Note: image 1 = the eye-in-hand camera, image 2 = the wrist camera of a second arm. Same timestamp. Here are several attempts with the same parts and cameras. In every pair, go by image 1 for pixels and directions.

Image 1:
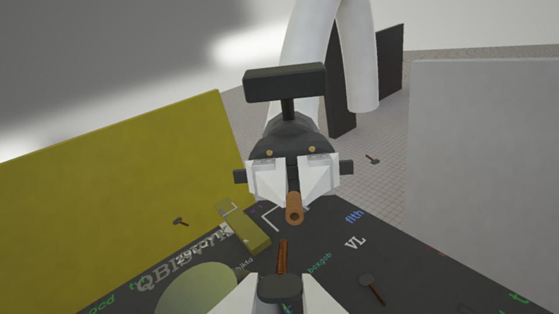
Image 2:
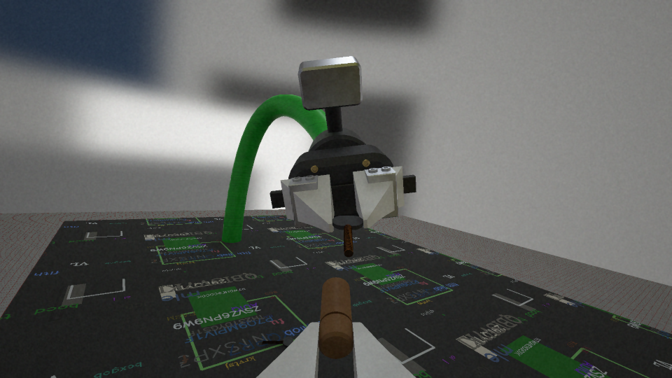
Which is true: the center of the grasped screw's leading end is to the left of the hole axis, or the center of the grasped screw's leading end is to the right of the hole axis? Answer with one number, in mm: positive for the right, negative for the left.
-5.2
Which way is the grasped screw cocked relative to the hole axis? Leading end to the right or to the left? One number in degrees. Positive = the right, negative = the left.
1.6
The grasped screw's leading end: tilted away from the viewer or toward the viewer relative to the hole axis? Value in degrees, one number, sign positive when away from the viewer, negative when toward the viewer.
2.8

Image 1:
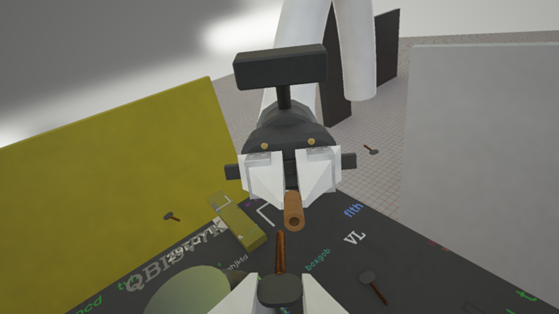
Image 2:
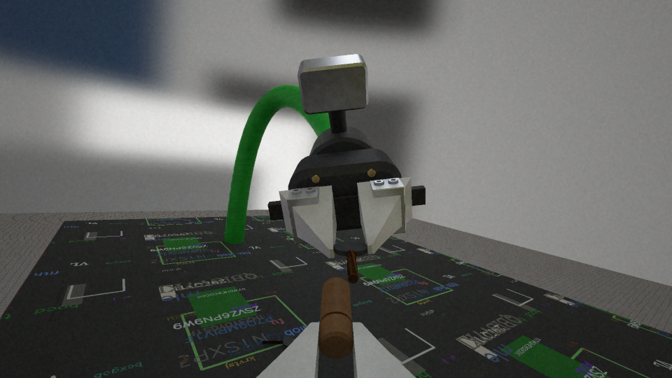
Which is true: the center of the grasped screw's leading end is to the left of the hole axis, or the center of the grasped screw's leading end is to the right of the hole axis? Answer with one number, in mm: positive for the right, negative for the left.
-6.2
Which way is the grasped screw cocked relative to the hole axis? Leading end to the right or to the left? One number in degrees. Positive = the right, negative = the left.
0.4
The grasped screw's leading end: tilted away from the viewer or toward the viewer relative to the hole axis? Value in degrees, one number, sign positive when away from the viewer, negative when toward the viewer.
-6.6
